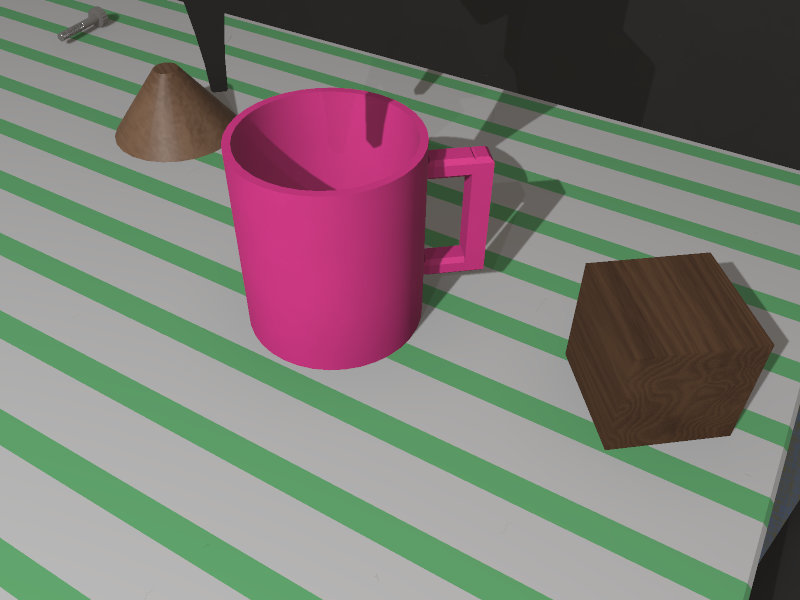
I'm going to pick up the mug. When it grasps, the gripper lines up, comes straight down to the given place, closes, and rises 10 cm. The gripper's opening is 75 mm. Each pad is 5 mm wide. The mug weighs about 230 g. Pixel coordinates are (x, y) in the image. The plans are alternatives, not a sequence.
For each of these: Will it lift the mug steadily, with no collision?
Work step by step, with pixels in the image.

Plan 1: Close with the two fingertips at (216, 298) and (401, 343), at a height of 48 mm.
Way in: clear.
Between the pads: nothing. They close 15 mm to the side of it.
Answer: No.

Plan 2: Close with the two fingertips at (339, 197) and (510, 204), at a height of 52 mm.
Way in: clear.
The fingers overlap it by 39 mm from their tips.
Width at the pads: 35 mm
Once gripped, the pads press on it about 15° from head-on.
Weight: about 230 g
Center of mass: (345, 240), 46 mm horizontally from the middle of where it's gripped
The pads can hold that.
Answer: Yes.

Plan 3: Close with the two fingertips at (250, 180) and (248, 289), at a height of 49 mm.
Way in: clear.
The fingers overlap it by 42 mm from their tips.
They meet a corner or a slope.
That's too steep for friction to hold.
Answer: No.

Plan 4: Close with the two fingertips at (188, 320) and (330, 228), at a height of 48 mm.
Way in: clear.
The fingers overlap it by 43 mm from their tips.
Width at the pads: 3 mm
Once gripped, the pads press on it head-on.
Weight: about 230 g
Center of mass: (345, 240), 43 mm horizontally from the middle of where it's gripped
The pads can hold that.
Answer: Yes.

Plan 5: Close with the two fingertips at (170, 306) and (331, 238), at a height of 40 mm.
Way in: clear.
The fingers overlap it by 51 mm from their tips.
Width at the pads: 3 mm
Once gripped, the pads press on it head-on.
Weight: about 230 g
Center of mass: (345, 240), 44 mm horizontally from the middle of where it's gripped
The pads can hold that.
Answer: Yes.

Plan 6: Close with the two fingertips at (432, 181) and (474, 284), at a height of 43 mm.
Way in: clear.
The fingers overlap it by 36 mm from their tips.
Width at the pads: 7 mm
Once gripped, the pads press on it head-on.
Weight: about 230 g
Center of mass: (345, 240), 46 mm horizontally from the middle of where it's gripped
The pads can hold that.
Answer: Yes.
